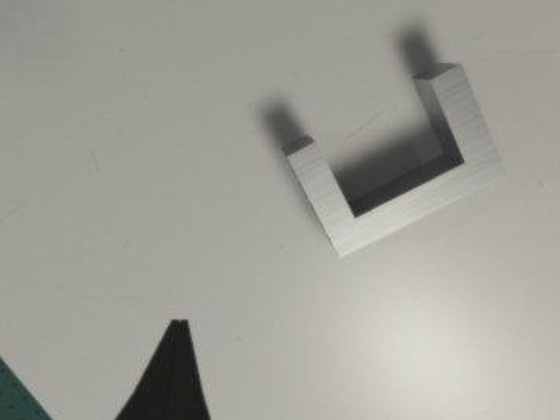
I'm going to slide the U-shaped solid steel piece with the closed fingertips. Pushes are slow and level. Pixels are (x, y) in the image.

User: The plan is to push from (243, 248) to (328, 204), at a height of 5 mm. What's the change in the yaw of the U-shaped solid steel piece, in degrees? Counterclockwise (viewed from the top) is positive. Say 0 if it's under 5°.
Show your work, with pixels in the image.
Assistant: In the image, it goes mostly right.
The center of mass is at (395, 173). Projected to the push's height, it's at (390, 170).
The push's line passes through the center of mass.
Pushing right, through the center of mass, slides it with almost no turn.
Answer: 0
